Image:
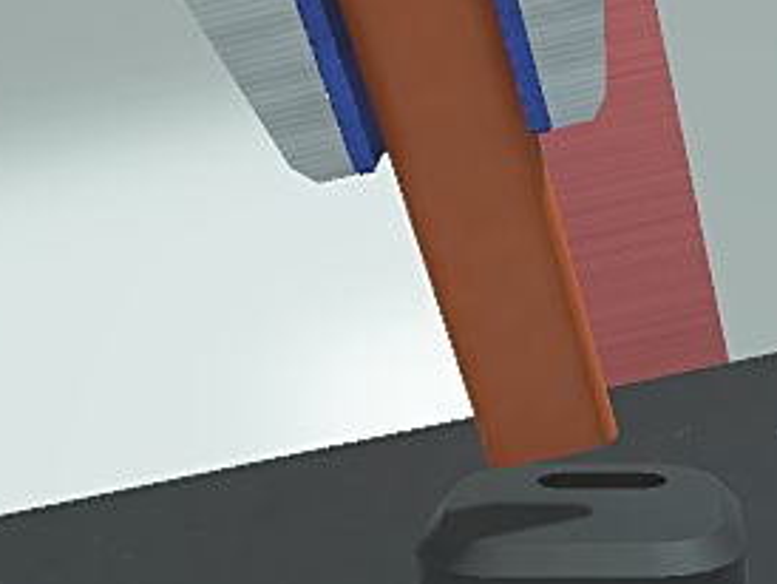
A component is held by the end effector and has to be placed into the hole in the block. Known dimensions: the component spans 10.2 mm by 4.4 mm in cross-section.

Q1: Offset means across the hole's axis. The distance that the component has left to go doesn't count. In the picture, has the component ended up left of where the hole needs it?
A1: Yes
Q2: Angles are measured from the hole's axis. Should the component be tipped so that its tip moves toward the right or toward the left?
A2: Its tip should move toward the left.
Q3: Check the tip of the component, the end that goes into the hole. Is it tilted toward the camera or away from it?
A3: Away from it
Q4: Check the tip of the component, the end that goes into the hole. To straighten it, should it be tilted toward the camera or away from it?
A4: Toward the camera
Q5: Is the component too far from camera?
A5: No
